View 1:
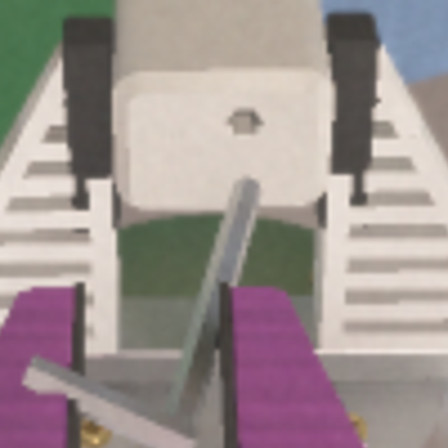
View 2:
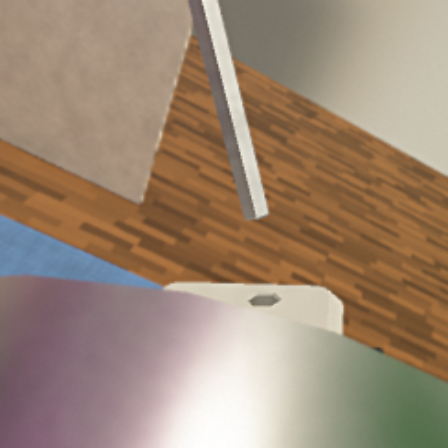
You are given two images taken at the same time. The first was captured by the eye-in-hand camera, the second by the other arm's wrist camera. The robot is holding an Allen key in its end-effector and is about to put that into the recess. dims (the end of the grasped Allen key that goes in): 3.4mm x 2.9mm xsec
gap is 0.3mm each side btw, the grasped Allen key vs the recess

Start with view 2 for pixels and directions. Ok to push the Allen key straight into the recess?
No. Tilt the Allen key's tail end 11° right and 9° to the near side, pivoting on its leading end. Twist it 22° counterclockwise, as seen from its tail end. Then push it straight in.
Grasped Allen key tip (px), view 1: (248, 187)
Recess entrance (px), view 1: (244, 123)
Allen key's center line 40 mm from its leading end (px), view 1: (177, 430)
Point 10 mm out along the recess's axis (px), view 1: (248, 178)
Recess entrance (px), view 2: (263, 299)
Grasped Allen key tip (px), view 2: (257, 216)
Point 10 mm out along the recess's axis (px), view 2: (258, 223)
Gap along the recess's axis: 11.0 mm
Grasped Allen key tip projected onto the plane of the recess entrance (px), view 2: (262, 300)
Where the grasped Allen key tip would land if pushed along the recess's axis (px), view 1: (243, 126)
